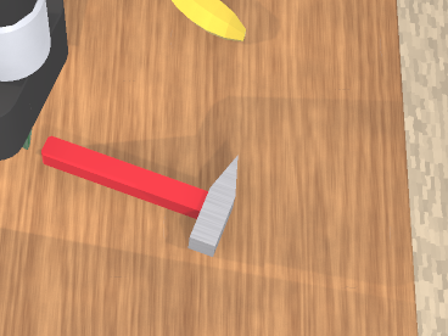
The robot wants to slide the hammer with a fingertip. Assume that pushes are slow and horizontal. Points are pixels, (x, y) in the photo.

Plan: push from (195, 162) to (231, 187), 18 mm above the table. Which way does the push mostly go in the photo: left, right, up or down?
right

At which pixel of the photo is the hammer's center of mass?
(206, 208)

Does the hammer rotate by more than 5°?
Yes
